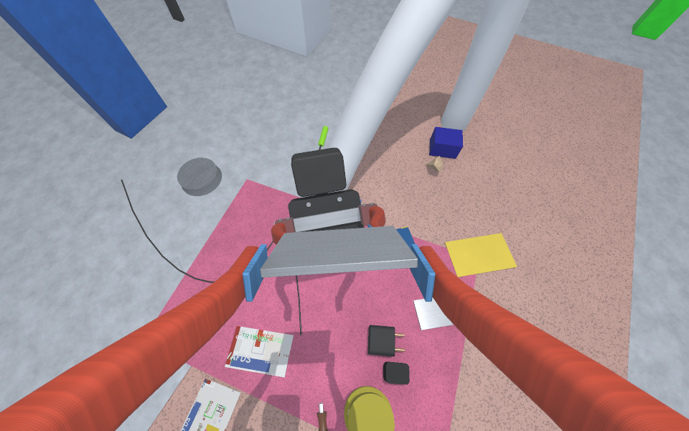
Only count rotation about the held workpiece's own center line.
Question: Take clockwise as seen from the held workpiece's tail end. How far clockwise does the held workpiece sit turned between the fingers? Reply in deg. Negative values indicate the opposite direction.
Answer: -4
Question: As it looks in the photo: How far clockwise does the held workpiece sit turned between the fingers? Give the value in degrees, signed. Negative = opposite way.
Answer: -4
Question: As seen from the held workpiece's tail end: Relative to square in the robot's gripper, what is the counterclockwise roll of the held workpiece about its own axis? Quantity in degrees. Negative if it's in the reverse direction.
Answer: 4
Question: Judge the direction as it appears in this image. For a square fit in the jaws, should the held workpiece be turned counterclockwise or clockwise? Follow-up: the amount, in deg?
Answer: clockwise, 4 deg
